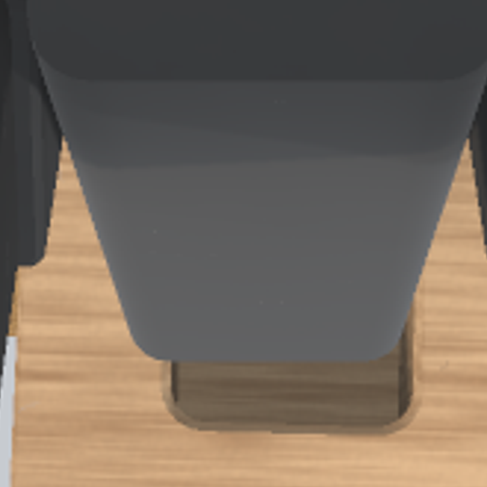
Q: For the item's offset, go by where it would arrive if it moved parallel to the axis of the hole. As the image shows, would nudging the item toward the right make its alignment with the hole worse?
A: No
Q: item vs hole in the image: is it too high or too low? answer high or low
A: high
